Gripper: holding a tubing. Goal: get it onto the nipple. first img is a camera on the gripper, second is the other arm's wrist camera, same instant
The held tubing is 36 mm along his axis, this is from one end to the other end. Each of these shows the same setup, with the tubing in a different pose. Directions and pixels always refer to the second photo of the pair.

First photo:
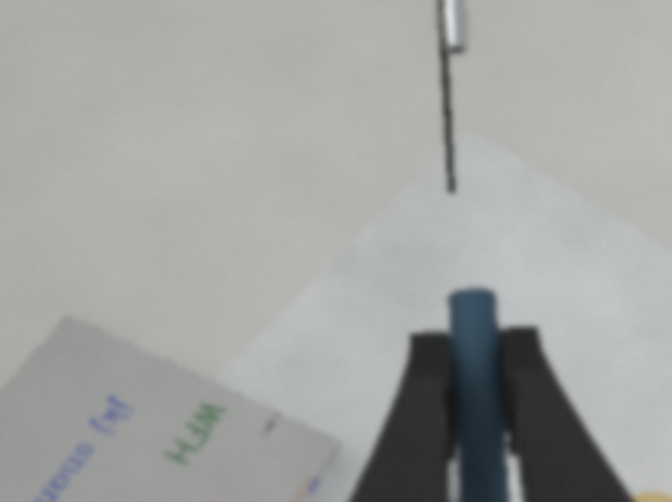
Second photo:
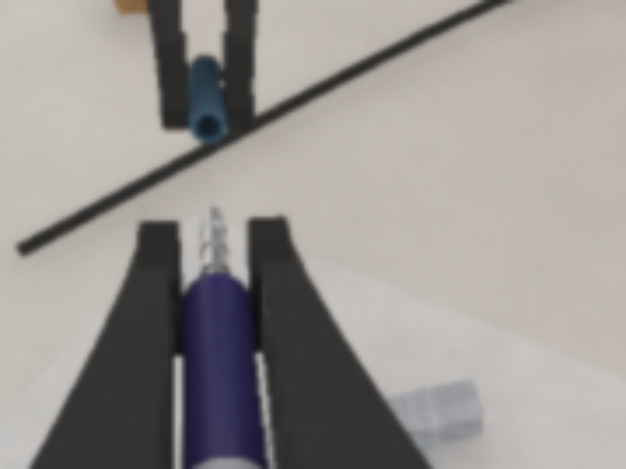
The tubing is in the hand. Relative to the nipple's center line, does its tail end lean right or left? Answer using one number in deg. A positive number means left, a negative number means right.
0.0
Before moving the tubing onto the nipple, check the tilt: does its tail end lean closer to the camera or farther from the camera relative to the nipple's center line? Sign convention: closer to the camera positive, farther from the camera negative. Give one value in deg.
0.0
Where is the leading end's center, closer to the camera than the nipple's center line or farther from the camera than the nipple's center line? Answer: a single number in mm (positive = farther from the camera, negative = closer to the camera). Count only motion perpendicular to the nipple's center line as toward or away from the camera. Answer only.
0.0
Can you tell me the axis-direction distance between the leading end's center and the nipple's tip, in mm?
39.2 mm

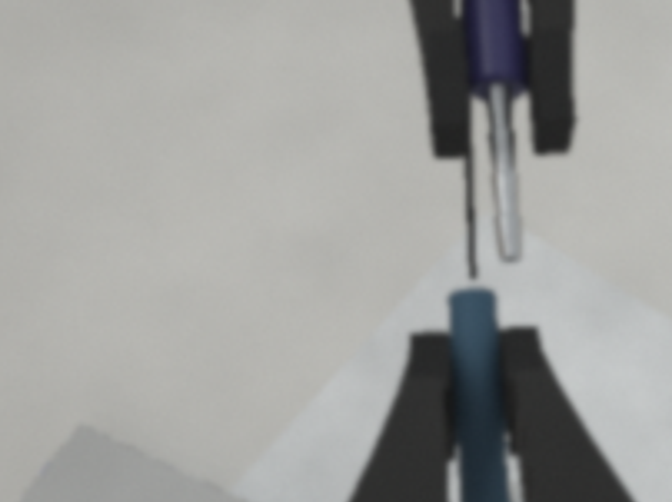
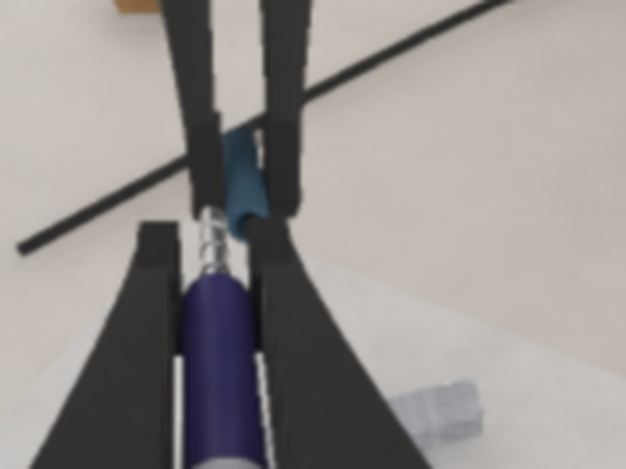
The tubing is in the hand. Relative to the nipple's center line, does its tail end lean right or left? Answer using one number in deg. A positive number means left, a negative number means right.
0.0
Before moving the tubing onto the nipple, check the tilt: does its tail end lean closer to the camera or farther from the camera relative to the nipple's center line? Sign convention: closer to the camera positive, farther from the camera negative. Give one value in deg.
0.0
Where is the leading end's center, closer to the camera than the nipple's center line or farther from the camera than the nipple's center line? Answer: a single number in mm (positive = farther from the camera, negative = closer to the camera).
4.1
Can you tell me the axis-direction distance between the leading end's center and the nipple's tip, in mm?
3.8 mm

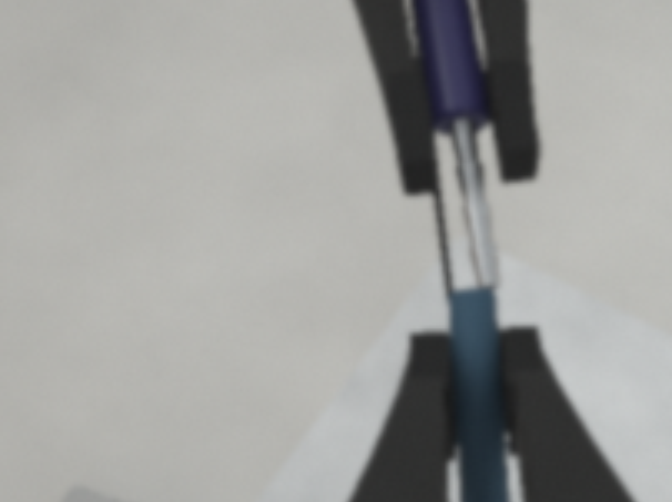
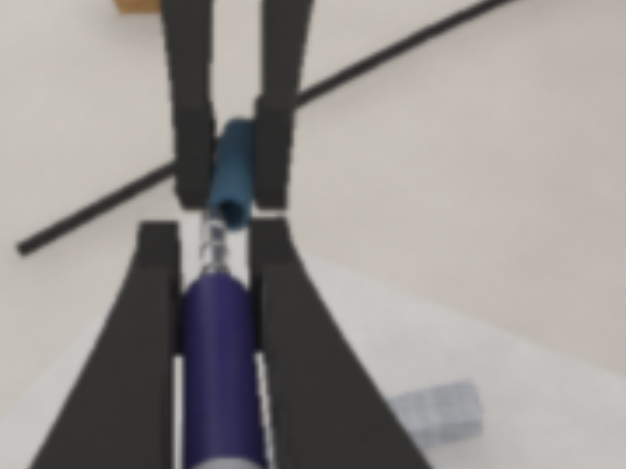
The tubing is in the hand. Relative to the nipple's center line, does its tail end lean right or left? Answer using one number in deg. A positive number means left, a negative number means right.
-5.3
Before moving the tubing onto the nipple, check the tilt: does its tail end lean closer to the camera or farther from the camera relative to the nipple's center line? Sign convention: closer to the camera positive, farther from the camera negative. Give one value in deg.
-1.2
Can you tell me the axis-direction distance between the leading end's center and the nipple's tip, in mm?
0.5 mm
